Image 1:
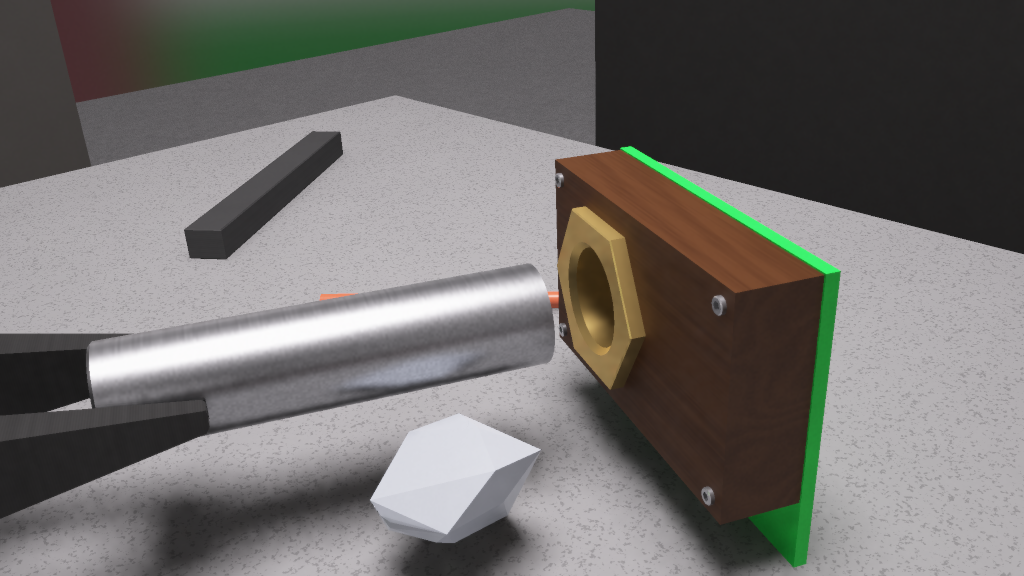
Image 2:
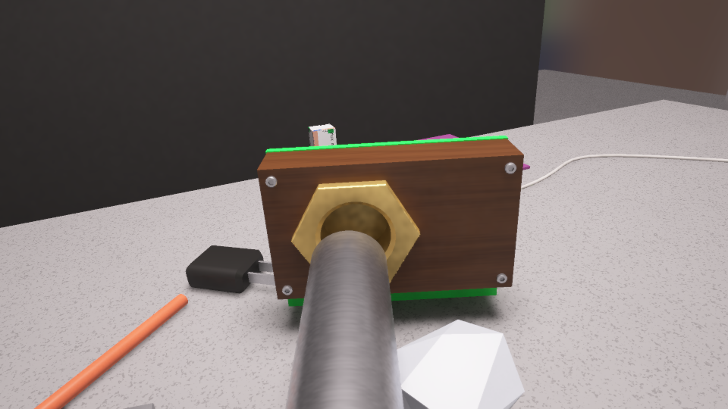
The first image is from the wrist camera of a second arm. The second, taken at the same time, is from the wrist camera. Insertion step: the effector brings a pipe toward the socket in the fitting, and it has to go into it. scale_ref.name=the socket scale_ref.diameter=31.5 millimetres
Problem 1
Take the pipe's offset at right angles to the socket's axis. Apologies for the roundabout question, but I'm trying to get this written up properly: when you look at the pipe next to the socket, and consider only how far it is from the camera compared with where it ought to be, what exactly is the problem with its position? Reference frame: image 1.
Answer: It's too far from the camera
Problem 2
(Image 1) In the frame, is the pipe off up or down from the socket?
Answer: down
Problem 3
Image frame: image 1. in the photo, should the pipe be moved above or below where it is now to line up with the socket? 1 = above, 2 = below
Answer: 1
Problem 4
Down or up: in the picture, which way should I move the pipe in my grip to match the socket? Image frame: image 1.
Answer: up
